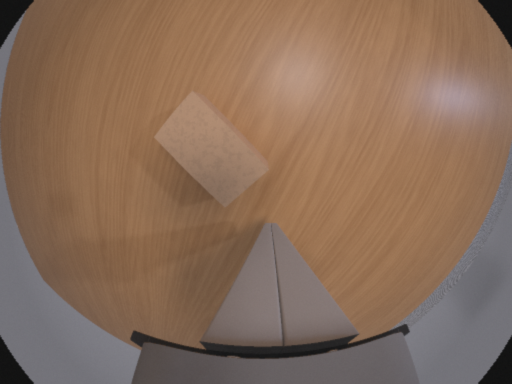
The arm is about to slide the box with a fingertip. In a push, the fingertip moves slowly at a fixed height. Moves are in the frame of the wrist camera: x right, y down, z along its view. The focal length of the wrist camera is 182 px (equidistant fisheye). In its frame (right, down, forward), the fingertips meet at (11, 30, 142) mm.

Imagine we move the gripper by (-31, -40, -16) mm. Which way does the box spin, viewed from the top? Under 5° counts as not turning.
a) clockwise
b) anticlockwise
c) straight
c

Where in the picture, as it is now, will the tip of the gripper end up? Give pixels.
(227, 177)

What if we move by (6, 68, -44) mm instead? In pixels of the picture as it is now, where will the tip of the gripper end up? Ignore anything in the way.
(281, 334)
